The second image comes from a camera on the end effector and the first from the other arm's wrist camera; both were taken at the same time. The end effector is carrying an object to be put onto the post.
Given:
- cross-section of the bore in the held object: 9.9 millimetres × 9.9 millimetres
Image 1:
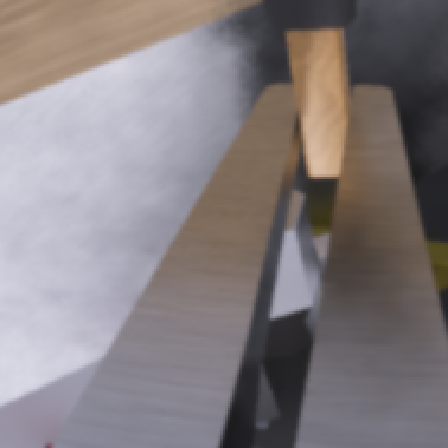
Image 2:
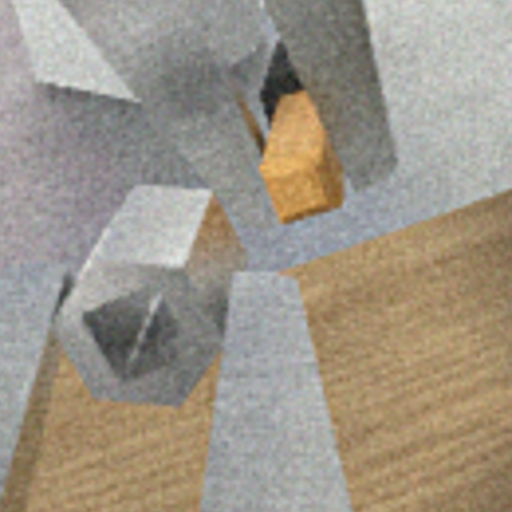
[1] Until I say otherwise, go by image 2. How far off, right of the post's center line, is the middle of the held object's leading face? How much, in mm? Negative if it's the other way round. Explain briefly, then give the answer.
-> Leading end at (173, 249), post at (301, 190)
Gap along the axis ≈ 11.3 mm
Pushed straight on, it lands at (184, 220)
Its miss has a component of 104.1 px left
Scale that way ≈ 7.14 px/mm
Offset = 104.1 / 7.14 = 14.6 mm
Answer: -14.6

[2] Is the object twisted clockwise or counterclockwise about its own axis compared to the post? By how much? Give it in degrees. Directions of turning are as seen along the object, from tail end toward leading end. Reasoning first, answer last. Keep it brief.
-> Across its leading end, its midline runs from (138, 187) to (207, 309)
Matched to the post, that would run from (148, 184) to (197, 312)
So it's rolled about 8° counterclockwise
Answer: Counterclockwise, 8°

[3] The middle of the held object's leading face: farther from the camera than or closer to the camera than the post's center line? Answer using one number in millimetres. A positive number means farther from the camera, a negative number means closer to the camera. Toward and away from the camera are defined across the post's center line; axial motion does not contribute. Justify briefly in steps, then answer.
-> Image 2: leading end at (173, 249), post at (301, 190)
Image 1: leading end at (259, 207), post at (333, 166)
Let g be the gap along the axis, d the offset away from image 2's camera, and s the offset to the right in image 2
s ≈ -14.6 mm
In image 2 it looks 10.8 mm out along the axis: 0.33 g + 0.94 d + 0.11 s = 10.8
In image 1 it looks 7.1 mm out along the axis: 0.72 g - 0.61 d - 0.32 s = 7.1
Solving: g = 11.2 mm, d = 9.3 mm
Answer: +9.3

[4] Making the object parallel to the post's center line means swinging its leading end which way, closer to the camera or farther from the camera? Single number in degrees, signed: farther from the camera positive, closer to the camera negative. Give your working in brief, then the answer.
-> If it were straight, the object would be seen about 23° from end-on
It's seen about 23° from end-on
Its tail end leans 23 - 23 = 0°
Answer: 0

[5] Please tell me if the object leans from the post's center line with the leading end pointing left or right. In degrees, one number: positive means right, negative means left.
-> +1

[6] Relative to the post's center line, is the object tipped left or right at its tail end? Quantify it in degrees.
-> Left, 1°

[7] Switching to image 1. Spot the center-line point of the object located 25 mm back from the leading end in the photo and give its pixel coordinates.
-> (277, 278)

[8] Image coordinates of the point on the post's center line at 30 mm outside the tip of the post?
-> (347, 257)

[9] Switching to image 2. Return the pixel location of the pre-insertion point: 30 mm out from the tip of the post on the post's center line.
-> (287, 272)

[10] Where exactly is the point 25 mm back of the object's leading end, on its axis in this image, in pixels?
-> (141, 324)

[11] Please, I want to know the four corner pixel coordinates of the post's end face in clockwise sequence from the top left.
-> (265, 173), (318, 156), (336, 207), (284, 223)

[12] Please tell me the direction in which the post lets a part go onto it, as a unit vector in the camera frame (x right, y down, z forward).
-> [-0.01, -0.16, 0.99]

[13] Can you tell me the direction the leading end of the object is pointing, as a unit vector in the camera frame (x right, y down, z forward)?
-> [-0.01, -0.15, 0.99]

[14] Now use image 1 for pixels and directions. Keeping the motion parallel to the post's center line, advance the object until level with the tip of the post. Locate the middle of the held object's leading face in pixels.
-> (251, 170)
